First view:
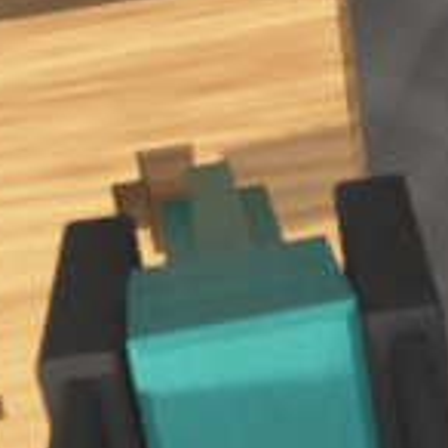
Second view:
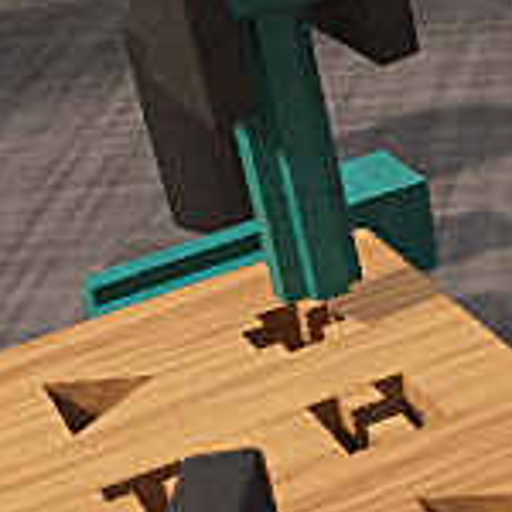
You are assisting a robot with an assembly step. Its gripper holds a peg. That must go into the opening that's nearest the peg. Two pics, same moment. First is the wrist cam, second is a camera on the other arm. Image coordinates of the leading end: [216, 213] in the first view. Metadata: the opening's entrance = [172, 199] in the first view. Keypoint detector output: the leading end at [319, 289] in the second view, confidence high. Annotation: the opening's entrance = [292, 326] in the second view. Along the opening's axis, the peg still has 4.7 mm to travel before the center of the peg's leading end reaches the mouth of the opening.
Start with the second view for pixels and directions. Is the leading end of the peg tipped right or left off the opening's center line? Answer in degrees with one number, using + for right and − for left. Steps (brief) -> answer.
Leading end at [319, 289]
30 mm back along its center line: [275, 94]
If it were straight, that would be at [288, 102]
The difference has a component of 10.9 px left
At about 7.06 px/mm, that's 10.9 / 7.06 = 1.5 mm
Its tail end leans asin(1.5 / 30) = 3° that way, so its leading end points right
So: 3

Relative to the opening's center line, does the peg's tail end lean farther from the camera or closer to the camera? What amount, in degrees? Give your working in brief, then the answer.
If it were straight, the peg would be seen about 63° from end-on
It's seen about 73° from end-on
Its tail end leans 73 - 63 = 10° farther from the camera, so its leading end points closer to the camera
So: 10° farther

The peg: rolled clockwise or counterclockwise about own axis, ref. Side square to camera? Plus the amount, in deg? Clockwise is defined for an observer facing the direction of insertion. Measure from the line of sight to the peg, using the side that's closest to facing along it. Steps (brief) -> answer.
Across its leading end, its midline runs from [280, 302] to [357, 276]
Square to the camera, that would run from [278, 299] to [360, 279]
So it's rolled about 18° counterclockwise
So: 18° counterclockwise
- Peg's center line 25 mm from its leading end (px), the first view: [229, 278]
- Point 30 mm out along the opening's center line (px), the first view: [186, 327]
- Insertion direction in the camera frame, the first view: [-0.10, -0.45, 0.89]
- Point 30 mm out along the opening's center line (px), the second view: [259, 142]
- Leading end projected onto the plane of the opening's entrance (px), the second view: [324, 316]
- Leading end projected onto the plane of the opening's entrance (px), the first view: [213, 196]
